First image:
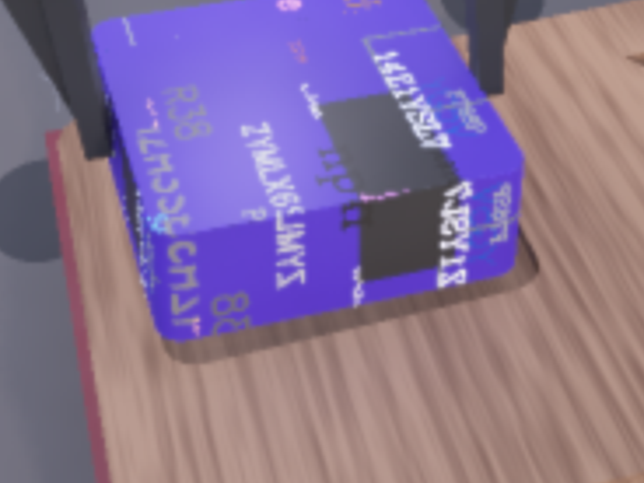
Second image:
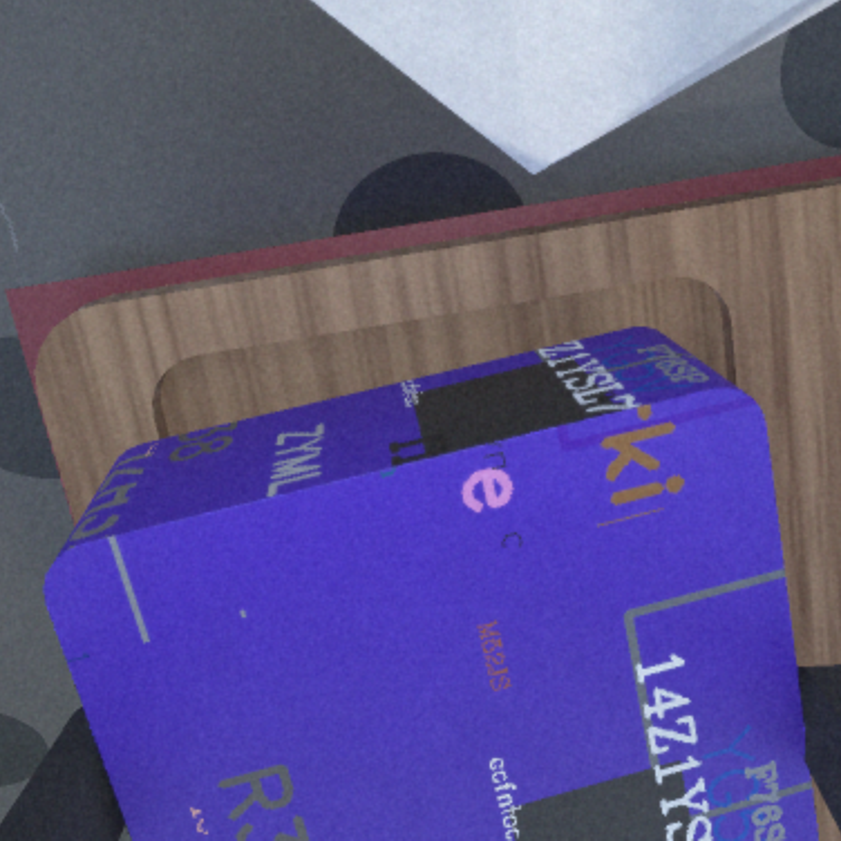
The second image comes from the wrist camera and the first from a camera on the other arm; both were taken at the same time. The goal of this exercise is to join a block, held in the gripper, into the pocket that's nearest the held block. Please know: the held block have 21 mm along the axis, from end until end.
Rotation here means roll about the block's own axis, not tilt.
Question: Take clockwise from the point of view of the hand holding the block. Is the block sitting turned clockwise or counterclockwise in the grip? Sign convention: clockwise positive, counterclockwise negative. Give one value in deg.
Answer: -9
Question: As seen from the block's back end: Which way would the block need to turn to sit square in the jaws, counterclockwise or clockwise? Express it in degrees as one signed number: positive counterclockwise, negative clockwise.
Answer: -9
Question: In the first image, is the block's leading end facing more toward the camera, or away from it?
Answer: away
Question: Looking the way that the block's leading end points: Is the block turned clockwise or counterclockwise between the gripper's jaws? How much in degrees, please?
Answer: 9° counterclockwise
